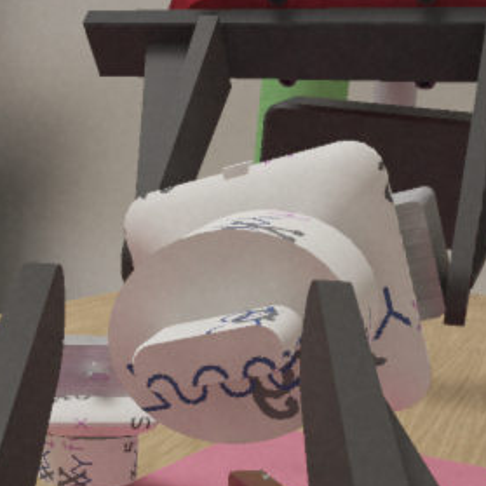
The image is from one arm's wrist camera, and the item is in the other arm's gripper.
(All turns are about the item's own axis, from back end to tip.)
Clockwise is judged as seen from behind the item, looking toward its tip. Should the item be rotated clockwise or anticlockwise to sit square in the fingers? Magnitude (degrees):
17 deg anticlockwise
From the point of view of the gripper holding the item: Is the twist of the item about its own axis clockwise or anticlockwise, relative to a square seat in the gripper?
clockwise
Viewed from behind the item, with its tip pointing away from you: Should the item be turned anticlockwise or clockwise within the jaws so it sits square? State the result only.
anticlockwise
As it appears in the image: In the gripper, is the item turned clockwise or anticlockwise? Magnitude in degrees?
17 deg anticlockwise
